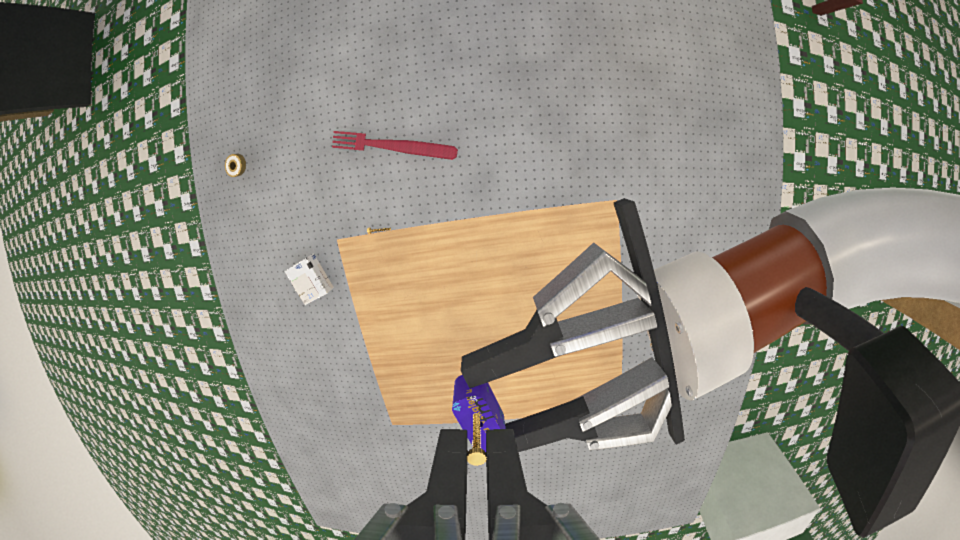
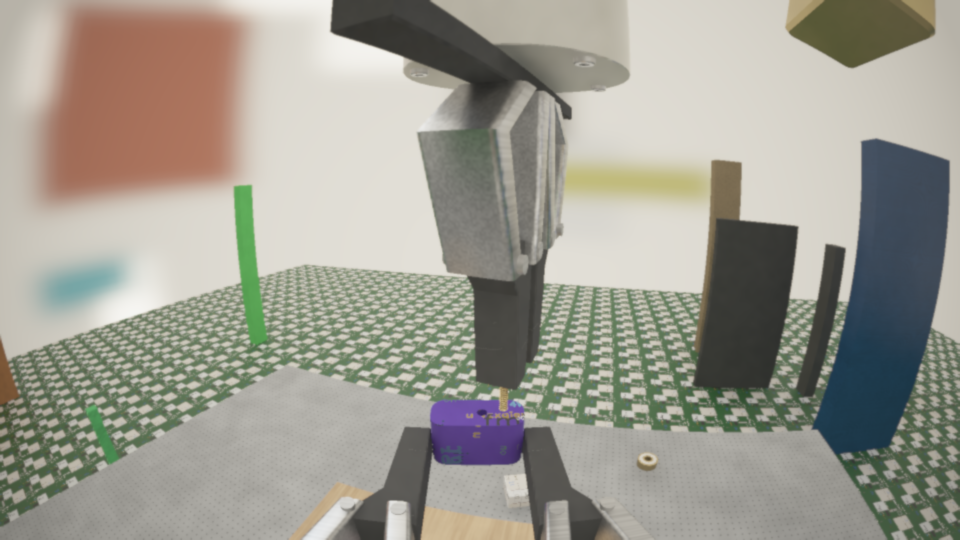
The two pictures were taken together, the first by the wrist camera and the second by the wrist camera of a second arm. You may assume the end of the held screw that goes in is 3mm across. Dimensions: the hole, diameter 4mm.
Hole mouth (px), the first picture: (478, 424)
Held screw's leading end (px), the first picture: (476, 415)
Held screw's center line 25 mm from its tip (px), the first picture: (476, 456)
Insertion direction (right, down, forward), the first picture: [-0.01, -0.28, 0.96]
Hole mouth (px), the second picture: (482, 412)
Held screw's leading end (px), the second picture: (503, 409)
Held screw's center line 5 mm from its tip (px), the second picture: (503, 398)
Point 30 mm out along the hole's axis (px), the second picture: (482, 340)
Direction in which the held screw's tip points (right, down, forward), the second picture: [0.00, 0.96, 0.28]
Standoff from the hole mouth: 3 mm
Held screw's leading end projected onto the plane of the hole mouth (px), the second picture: (502, 415)
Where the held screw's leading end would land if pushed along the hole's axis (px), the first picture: (476, 410)

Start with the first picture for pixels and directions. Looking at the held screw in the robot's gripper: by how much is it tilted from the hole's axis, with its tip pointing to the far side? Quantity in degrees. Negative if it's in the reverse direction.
0

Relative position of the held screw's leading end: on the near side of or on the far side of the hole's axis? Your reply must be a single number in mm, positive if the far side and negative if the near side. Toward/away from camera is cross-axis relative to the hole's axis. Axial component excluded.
-8

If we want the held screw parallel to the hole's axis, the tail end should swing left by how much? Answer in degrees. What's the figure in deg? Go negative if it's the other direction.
0

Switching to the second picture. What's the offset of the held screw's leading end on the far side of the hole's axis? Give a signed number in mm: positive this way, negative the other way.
-2

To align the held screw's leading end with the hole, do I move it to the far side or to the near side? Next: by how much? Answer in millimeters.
Far side, 2 mm
